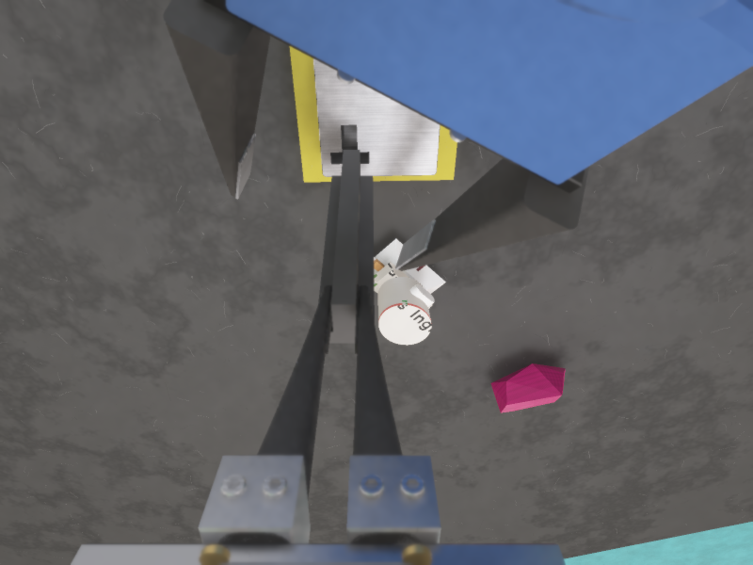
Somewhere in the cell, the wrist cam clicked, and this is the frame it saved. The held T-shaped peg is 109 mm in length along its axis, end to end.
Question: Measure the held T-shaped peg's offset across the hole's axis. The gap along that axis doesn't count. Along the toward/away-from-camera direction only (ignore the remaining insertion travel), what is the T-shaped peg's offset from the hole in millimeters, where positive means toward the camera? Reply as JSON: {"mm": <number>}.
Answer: {"mm": -4.2}
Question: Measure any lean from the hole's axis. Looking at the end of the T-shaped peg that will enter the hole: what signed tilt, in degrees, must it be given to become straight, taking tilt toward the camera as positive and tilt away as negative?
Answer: -9°
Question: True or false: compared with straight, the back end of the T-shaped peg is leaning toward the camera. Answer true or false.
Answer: false
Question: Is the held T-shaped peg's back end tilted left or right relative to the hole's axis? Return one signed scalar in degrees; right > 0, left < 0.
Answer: 1
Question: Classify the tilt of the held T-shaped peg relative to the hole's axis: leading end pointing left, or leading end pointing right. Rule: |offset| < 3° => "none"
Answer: none
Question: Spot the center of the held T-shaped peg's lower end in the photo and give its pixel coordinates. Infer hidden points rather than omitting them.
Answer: [352, 168]
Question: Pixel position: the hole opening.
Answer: [349, 144]
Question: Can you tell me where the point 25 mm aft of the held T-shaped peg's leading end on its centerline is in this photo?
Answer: [350, 195]
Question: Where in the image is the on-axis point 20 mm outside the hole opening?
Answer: [348, 157]
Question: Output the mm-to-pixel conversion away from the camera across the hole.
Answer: 1.7
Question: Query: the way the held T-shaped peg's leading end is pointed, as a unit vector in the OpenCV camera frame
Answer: [0.00, -0.71, 0.71]
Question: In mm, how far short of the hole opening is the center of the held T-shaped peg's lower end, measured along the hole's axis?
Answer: 24.4 mm
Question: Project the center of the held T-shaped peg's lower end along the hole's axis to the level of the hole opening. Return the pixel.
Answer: [353, 152]
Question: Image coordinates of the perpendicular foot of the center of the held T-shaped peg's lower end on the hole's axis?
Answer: [348, 160]
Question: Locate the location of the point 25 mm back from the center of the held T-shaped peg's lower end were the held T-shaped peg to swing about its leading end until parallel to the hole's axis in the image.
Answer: [350, 187]
